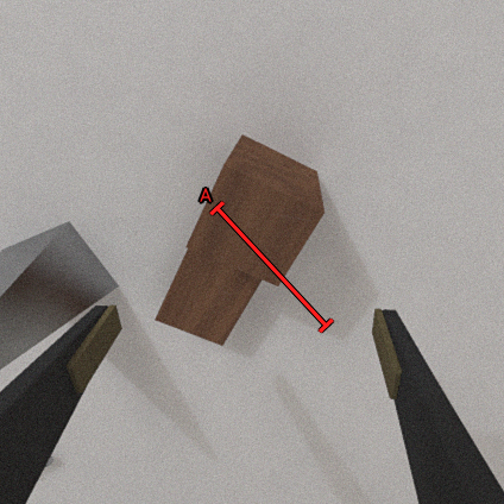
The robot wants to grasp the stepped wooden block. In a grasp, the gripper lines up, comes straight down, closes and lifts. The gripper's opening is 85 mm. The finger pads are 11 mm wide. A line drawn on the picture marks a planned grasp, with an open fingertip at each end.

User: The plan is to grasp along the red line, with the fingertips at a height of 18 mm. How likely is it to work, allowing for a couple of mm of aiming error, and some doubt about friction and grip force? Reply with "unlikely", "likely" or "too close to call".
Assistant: unlikely
